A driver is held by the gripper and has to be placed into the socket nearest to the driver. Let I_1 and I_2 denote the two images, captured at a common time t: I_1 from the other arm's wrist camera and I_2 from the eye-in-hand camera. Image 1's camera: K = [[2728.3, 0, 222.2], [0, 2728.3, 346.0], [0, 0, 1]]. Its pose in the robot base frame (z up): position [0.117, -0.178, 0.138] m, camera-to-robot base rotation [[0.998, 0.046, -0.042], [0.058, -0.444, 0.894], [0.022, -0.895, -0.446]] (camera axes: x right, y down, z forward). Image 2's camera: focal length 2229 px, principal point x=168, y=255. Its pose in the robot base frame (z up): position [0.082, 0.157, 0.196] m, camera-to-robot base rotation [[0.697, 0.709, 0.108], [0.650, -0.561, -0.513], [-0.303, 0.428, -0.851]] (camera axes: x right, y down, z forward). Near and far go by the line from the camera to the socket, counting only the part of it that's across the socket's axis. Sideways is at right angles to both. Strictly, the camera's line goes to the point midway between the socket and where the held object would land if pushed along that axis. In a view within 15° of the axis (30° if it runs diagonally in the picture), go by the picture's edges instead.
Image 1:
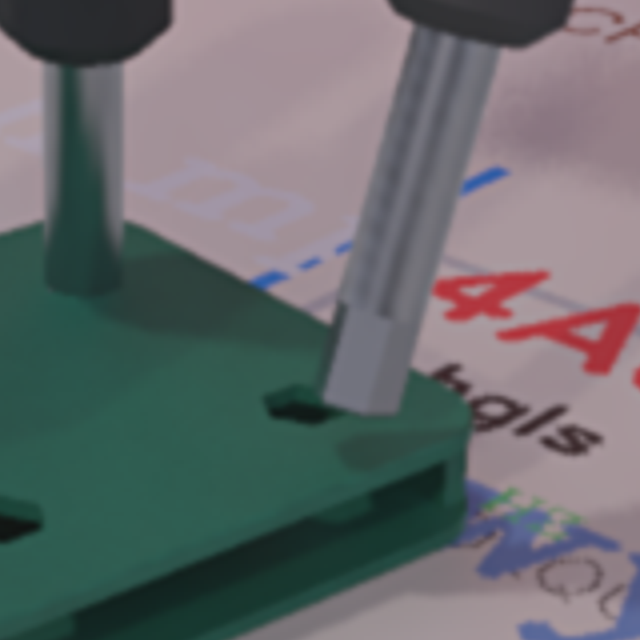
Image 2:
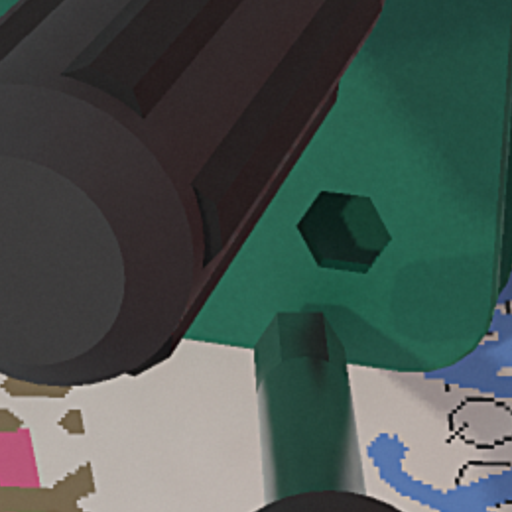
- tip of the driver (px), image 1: x=352, y=405
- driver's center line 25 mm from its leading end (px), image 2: x=314, y=487
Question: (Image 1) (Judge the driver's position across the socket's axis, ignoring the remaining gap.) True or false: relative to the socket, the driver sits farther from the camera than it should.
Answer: False
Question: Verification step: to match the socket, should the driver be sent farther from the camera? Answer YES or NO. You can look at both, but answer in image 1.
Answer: YES
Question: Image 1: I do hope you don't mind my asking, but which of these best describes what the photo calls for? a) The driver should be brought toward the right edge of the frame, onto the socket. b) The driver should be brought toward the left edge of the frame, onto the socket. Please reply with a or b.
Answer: b
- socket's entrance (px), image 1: x=304, y=404
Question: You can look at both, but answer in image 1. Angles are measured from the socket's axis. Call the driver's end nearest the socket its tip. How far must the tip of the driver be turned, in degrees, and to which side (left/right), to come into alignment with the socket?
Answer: 13 degrees, right
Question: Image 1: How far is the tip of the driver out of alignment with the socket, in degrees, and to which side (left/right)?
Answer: 13 degrees, left
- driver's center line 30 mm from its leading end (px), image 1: x=438, y=103
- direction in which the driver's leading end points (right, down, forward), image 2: [0.00, -0.45, 0.89]
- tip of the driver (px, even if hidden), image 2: x=298, y=344
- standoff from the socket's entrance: 5.0 mm
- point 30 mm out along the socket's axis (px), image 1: x=316, y=122
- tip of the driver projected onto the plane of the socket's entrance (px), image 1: x=350, y=451
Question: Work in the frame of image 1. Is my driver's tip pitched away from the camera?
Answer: No.
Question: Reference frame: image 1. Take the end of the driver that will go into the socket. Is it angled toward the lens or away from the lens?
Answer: Toward the lens
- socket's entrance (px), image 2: x=343, y=232
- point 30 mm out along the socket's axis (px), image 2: x=257, y=385
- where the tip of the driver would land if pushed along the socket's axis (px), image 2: x=311, y=320
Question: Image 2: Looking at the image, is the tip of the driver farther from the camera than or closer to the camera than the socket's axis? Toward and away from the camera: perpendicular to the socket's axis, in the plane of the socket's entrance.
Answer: farther
